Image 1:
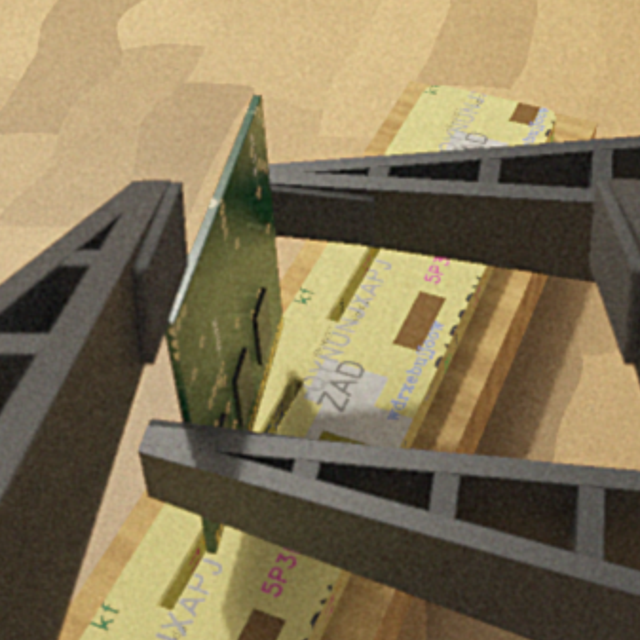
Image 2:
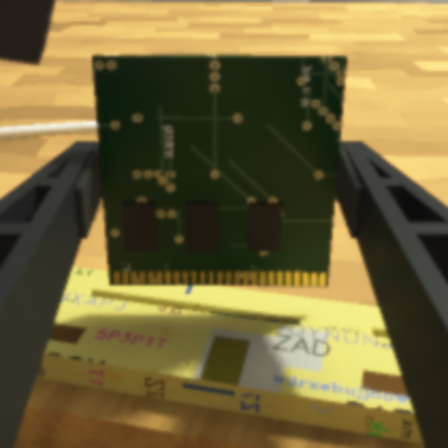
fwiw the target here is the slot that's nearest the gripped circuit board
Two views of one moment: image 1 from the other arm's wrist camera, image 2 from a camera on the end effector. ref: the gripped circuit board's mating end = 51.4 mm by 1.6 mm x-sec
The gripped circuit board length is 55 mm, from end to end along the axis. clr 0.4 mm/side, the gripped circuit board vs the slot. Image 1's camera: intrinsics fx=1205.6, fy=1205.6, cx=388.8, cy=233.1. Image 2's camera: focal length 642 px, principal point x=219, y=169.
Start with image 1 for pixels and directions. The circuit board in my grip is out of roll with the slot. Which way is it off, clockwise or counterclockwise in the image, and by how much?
Counterclockwise, by 13°.

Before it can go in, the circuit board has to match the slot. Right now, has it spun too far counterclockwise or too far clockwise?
counterclockwise

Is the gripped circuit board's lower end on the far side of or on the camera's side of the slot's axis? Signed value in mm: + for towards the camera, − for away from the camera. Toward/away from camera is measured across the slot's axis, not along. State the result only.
-6

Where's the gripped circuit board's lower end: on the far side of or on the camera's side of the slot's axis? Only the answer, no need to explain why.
far side

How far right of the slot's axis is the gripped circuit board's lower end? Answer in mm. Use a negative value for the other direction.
3

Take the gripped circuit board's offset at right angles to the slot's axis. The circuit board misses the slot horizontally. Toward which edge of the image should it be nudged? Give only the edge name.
left

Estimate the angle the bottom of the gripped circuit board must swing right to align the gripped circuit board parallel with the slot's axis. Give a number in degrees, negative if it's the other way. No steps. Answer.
0
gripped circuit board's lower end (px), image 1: x=249, y=430
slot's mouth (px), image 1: x=237, y=483
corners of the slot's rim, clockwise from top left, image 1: x=293, y=376, x=304, y=380, x=171, y=609, x=158, y=604
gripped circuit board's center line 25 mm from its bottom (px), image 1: x=236, y=333
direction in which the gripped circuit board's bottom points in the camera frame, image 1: [0.01, 0.74, 0.67]
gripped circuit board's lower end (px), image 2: x=218, y=284
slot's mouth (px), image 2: x=190, y=306
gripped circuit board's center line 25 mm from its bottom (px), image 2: x=219, y=188
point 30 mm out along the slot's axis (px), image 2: x=188, y=194
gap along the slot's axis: 7 mm
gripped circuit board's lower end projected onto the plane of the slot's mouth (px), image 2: x=218, y=309
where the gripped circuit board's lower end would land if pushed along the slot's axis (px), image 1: x=252, y=453
